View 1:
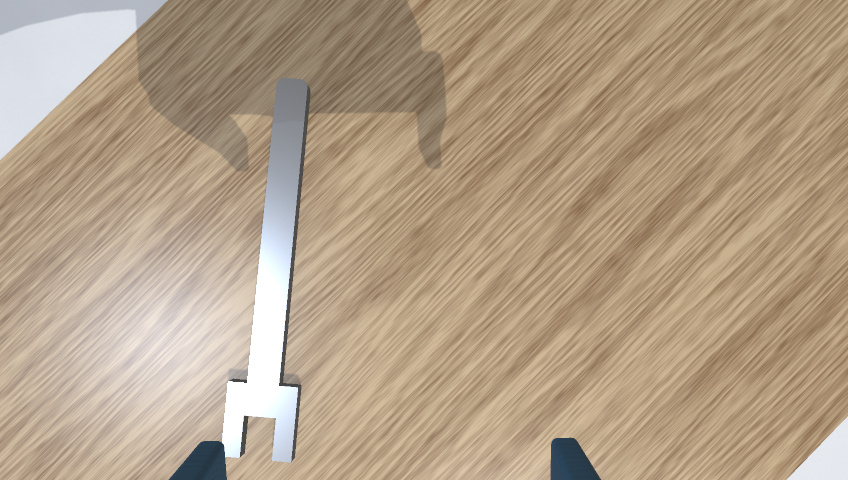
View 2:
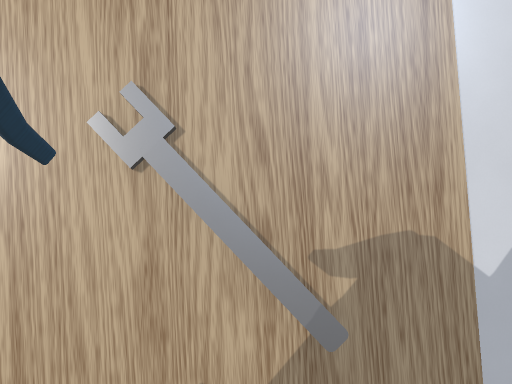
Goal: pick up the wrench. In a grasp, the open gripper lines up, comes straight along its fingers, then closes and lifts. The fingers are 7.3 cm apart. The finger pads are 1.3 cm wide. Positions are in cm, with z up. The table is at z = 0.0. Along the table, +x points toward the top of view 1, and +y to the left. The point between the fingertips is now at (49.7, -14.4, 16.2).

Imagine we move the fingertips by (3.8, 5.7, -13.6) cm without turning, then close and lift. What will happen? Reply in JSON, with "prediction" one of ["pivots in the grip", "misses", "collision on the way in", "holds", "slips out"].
{"prediction": "misses"}
